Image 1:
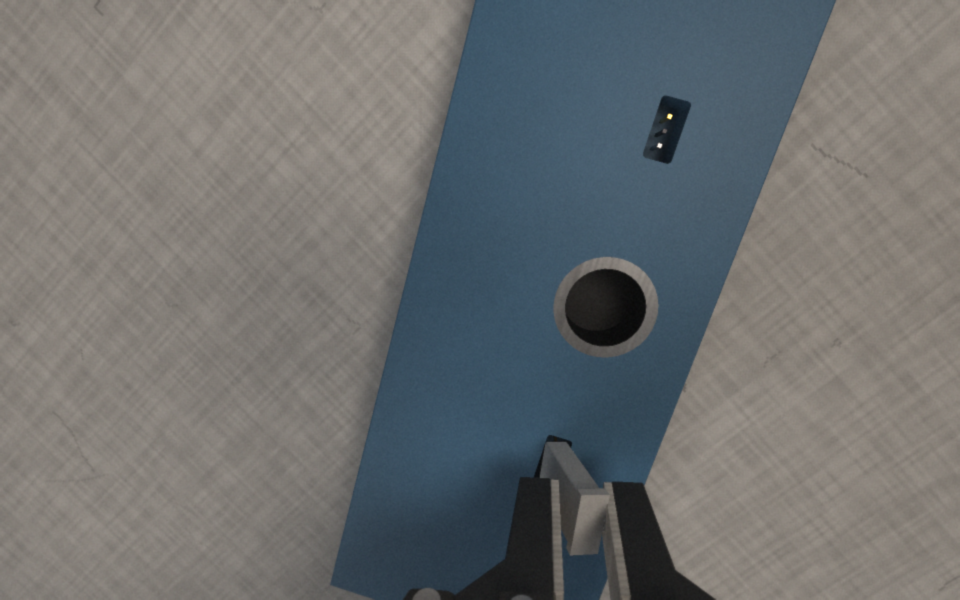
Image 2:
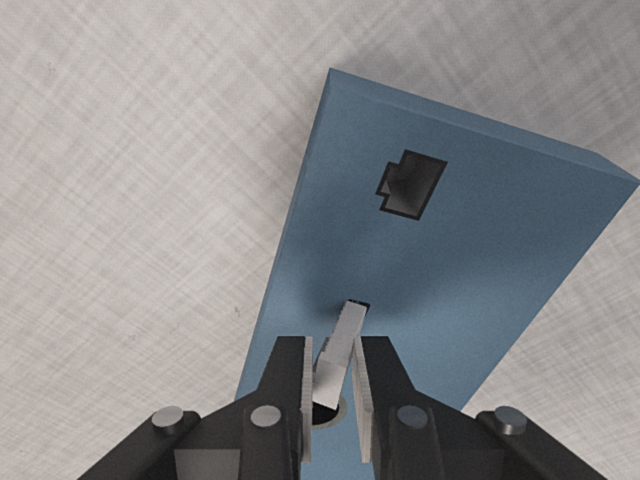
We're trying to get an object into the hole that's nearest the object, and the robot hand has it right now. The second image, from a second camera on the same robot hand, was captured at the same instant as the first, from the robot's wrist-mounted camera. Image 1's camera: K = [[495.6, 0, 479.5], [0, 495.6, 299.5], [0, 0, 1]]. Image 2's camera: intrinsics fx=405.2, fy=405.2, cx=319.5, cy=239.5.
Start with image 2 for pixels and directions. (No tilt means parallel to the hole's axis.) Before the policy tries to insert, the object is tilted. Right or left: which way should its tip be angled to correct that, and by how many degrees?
Left, 17 degrees
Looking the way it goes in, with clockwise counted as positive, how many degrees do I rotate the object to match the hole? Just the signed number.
+9
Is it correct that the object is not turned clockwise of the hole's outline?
Yes
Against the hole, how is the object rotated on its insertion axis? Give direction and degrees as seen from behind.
Anticlockwise 9°
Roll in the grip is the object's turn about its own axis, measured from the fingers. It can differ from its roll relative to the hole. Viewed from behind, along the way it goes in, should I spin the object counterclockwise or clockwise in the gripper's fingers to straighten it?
counterclockwise
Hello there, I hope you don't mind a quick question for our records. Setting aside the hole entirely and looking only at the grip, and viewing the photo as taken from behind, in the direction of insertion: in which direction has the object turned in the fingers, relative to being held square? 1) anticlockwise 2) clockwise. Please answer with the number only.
2
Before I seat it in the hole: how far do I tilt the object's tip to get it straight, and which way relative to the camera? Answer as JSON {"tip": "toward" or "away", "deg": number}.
{"tip": "toward", "deg": 5}
